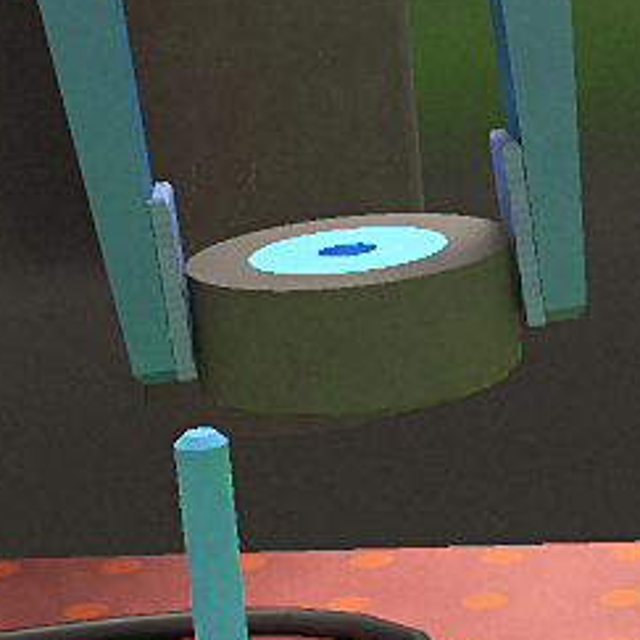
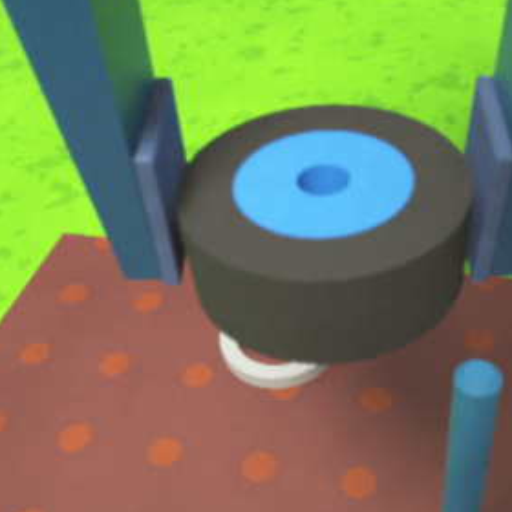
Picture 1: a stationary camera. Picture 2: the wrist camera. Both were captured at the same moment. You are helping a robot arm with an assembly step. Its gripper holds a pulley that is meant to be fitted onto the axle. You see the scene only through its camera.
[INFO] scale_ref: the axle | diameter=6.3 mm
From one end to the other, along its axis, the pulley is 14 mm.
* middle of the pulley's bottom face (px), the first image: (360, 374)
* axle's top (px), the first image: (199, 432)
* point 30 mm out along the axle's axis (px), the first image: (173, 181)
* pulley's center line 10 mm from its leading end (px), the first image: (351, 287)
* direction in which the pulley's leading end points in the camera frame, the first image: [0.11, 0.96, 0.25]
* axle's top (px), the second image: (478, 371)
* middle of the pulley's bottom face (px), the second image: (329, 266)
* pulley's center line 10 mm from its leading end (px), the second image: (325, 207)
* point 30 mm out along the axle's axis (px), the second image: (502, 185)
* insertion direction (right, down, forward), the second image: [0.05, 0.71, 0.70]
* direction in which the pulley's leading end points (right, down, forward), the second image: [0.04, 0.72, 0.70]
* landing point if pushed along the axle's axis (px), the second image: (333, 309)
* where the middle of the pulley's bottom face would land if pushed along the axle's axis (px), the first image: (366, 445)

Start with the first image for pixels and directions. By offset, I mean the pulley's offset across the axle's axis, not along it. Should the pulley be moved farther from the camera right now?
Yes

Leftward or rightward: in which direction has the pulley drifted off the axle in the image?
Rightward

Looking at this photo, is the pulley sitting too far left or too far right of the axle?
It's sitting too far right.

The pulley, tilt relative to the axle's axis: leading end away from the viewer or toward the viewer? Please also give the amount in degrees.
1 degree away

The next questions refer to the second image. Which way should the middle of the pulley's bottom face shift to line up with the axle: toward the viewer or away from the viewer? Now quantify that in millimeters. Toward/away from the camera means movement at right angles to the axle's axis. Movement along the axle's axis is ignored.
11.0 mm toward

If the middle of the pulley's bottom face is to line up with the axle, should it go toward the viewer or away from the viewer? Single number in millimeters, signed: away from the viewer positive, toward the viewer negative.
-11.0
